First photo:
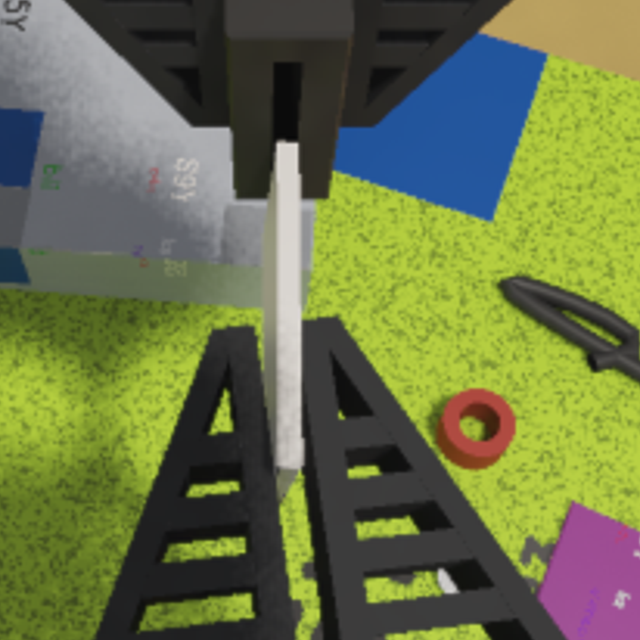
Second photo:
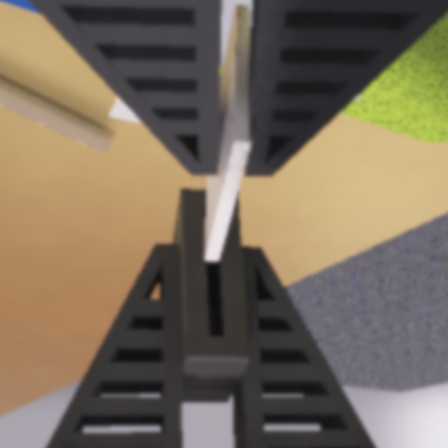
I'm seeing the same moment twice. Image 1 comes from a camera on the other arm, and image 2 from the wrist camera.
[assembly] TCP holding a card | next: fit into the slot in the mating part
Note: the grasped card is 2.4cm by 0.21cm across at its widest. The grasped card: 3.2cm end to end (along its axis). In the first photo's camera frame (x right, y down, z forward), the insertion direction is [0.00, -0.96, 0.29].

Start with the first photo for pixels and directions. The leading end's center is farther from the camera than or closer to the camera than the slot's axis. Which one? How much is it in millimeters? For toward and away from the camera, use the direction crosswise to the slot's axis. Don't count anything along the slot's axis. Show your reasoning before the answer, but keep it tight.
The first photo: leading end at (278, 193), slot at (285, 132)
The second photo: leading end at (212, 200), slot at (213, 269)
Let g be the gap along the axis, d the offset away from the first photo's camera, and s the offset to the right in the first photo
s ≈ -0.7 mm
In the first photo it looks 6.5 mm out along the axis: 0.88 g + 0.47 d = 6.5
In the second photo it looks 11.6 mm out along the axis: 0.47 g + 0.84 d - 0.26 s = 11.6
Solving: g = 0.2 mm, d = 13.5 mm
Answer: farther, 13.5 mm
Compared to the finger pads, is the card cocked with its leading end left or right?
right
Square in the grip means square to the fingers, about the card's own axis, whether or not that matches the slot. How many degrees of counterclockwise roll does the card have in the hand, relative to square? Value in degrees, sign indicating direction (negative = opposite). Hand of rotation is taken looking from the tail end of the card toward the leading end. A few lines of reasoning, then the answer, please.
Across its leading end, its midline runs from (269, 193) to (288, 193)
Square in the fingers, that would run from (269, 193) to (288, 193)
So it's rolled about 0°
Answer: 0
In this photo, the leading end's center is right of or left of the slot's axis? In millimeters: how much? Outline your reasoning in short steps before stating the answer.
Leading end at (278, 193), slot at (285, 132)
Gap along the axis ≈ 0.1 mm
Pushed straight in, it lands at (278, 192)
Its miss has a component of 6.7 px left
Scale that way ≈ 9.82 px/mm
Offset = 6.7 / 9.82 = 0.7 mm
Answer: left, 0.7 mm
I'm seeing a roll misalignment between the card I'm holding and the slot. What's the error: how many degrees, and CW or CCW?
3° CW
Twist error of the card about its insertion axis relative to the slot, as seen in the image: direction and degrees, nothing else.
clockwise 3°
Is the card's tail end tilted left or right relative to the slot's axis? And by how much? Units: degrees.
0 deg
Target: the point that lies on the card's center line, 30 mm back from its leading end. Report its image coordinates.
(280, 469)
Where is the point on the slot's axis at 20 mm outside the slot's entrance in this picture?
(286, 331)
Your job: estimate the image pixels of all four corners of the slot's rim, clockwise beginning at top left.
(273, 62), (303, 62), (294, 187), (270, 187)
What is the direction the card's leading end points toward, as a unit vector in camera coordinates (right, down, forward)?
[0.00, -0.96, 0.29]
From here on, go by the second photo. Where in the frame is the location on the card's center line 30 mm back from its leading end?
(240, 80)
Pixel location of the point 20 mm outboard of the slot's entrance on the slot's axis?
(231, 205)
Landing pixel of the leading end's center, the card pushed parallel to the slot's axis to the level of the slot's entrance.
(212, 200)
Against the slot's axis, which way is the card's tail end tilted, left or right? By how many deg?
0 deg
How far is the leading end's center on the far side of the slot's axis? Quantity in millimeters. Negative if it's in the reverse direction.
13.2
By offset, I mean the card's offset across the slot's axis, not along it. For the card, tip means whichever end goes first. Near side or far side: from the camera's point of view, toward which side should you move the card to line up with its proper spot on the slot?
Near side
